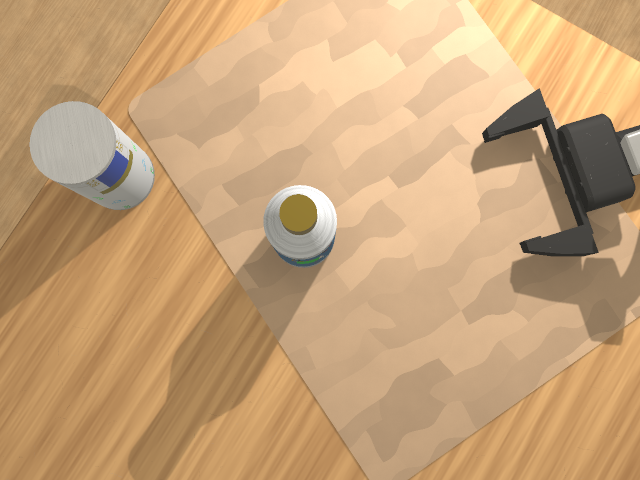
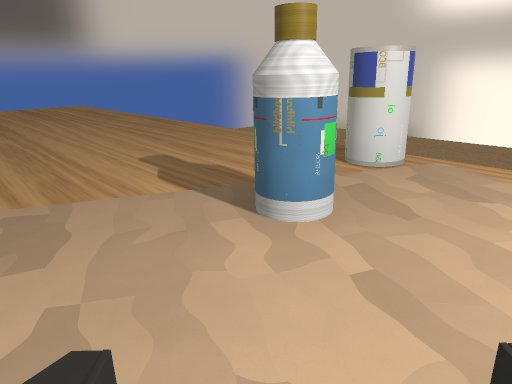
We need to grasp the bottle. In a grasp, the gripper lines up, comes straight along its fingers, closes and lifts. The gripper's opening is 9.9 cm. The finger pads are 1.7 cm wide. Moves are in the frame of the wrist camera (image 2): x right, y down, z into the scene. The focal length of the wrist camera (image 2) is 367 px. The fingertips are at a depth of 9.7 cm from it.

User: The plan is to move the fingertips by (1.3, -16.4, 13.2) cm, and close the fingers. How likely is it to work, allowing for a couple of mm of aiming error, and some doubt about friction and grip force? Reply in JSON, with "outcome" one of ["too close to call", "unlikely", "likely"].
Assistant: {"outcome": "unlikely"}
